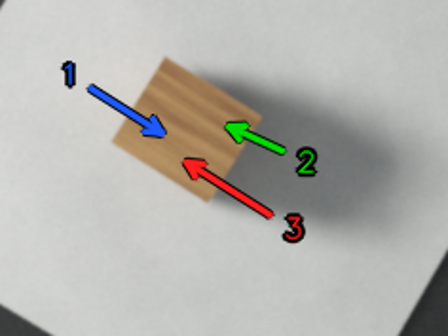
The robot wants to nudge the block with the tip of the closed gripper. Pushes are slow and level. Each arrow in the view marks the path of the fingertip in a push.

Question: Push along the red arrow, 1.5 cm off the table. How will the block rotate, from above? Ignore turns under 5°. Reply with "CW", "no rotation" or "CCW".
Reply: CW
